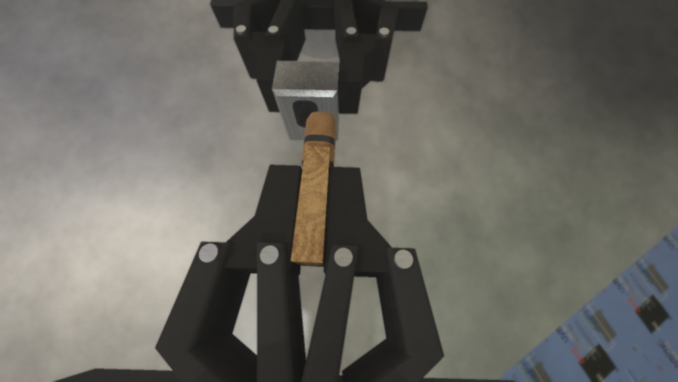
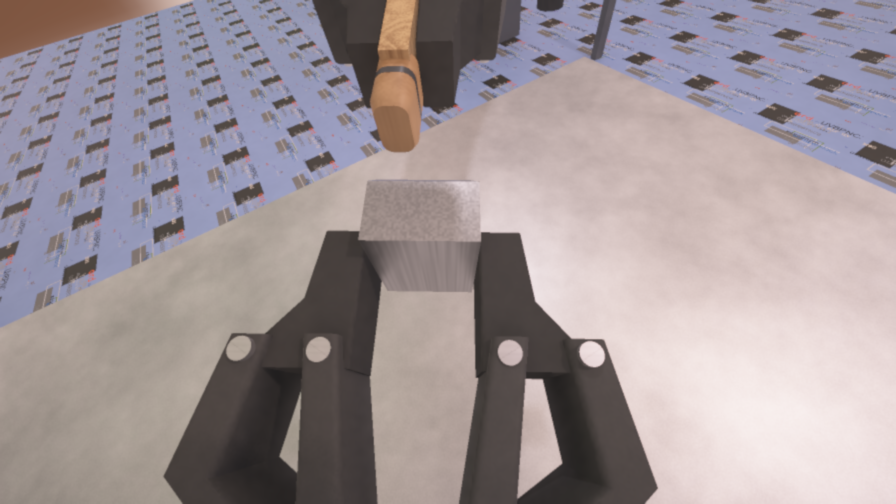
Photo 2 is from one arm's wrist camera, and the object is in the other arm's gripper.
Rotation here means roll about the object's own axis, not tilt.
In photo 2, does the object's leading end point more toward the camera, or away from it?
Toward
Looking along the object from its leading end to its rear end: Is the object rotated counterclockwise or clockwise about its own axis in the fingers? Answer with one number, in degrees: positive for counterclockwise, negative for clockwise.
1.3
